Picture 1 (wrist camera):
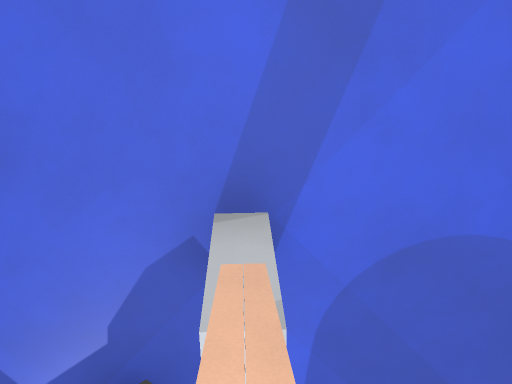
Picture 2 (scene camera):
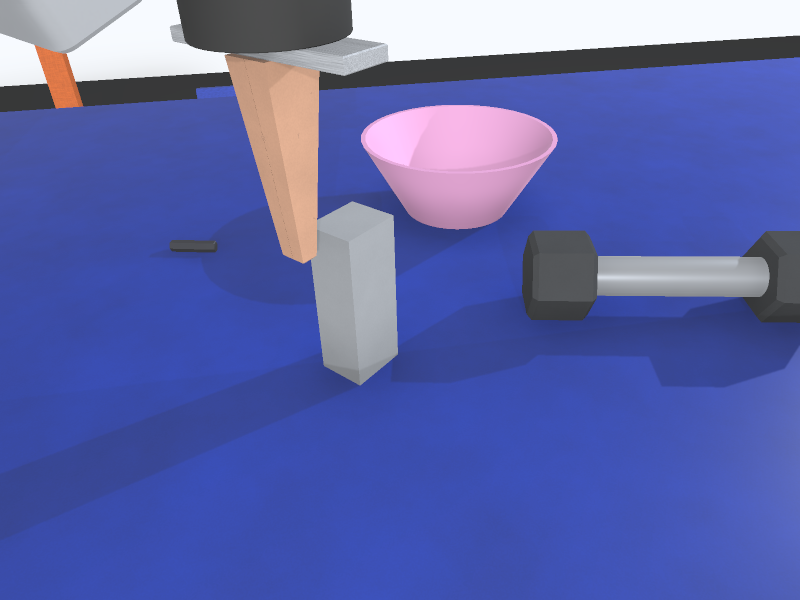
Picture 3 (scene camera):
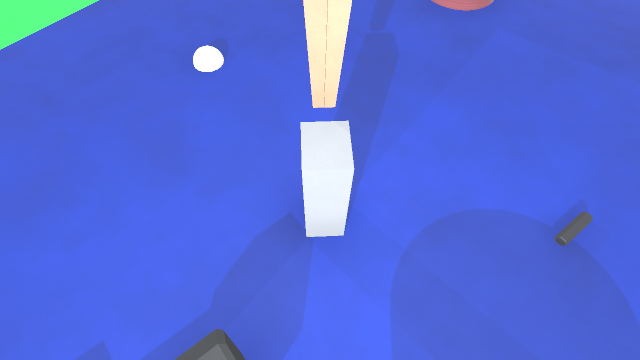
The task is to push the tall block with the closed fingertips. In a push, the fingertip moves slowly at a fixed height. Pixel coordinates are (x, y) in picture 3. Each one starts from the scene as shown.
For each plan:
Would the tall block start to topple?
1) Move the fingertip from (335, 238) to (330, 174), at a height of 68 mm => Yes
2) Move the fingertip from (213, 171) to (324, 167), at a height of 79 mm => Yes
